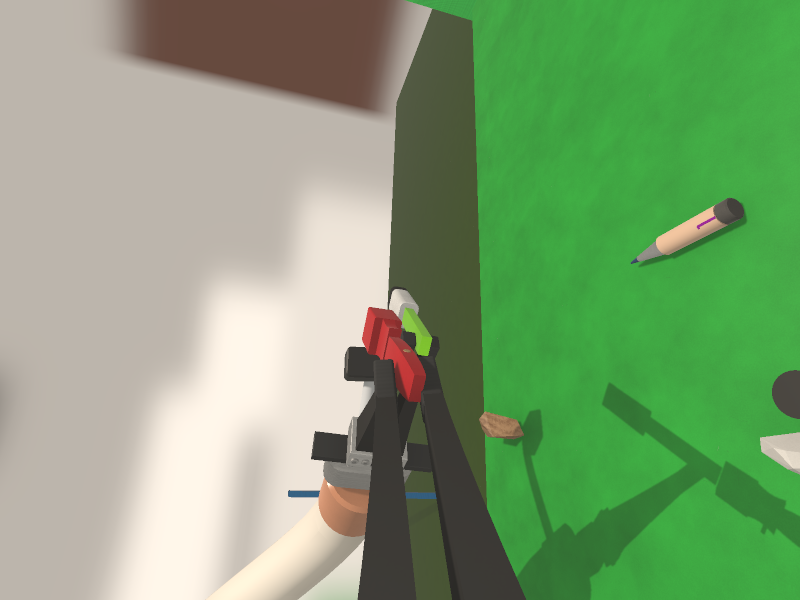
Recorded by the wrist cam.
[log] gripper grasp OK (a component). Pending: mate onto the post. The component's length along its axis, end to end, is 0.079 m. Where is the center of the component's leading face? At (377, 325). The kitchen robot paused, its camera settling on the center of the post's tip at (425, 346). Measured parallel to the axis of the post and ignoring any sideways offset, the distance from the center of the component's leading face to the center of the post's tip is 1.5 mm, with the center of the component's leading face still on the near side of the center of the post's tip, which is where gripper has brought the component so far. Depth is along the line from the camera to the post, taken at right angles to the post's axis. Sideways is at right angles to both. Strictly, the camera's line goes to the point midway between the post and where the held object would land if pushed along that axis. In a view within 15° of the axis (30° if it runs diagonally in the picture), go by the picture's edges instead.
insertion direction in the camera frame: [-0.14, -0.24, 0.96]
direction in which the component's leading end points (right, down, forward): [-0.23, -0.24, 0.94]
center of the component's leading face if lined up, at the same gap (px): (425, 347)
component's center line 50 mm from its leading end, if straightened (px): (388, 360)
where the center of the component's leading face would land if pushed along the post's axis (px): (377, 324)
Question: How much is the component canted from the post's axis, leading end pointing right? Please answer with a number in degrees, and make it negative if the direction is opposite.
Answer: -4.6
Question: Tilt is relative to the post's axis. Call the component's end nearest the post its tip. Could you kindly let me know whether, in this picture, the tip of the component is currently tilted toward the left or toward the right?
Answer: The tip is tilted toward the left.
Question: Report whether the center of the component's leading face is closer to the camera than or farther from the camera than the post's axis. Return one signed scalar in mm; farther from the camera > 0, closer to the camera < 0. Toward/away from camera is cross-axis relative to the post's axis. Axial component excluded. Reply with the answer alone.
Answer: -22.9
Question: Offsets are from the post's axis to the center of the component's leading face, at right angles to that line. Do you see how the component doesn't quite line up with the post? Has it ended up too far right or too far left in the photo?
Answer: It's ended up too far left.
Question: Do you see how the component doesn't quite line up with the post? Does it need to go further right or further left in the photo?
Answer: It needs to go further right.
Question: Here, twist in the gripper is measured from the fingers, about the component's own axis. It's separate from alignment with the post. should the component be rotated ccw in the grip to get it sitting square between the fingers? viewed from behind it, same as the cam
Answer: yes
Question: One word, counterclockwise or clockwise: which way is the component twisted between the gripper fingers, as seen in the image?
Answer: clockwise
